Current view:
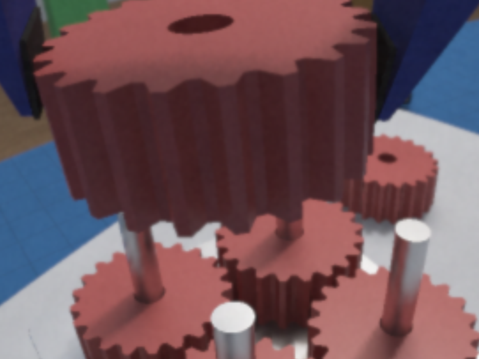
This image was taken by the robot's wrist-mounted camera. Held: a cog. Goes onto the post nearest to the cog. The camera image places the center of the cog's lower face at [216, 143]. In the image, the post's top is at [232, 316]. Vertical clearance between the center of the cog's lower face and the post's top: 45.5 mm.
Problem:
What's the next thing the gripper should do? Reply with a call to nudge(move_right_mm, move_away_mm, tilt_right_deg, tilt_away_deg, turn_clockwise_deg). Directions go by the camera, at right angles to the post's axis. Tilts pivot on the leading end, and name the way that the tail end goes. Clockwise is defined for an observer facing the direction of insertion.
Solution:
nudge(0.0, 0.4, 1, 0, 0)
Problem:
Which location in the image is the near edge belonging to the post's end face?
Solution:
[234, 332]
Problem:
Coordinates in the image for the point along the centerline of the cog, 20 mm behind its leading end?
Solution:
[203, 41]
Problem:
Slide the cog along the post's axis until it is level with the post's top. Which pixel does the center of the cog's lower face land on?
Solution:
[232, 318]
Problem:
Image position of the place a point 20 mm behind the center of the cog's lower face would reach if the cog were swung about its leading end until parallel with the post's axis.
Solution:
[205, 41]
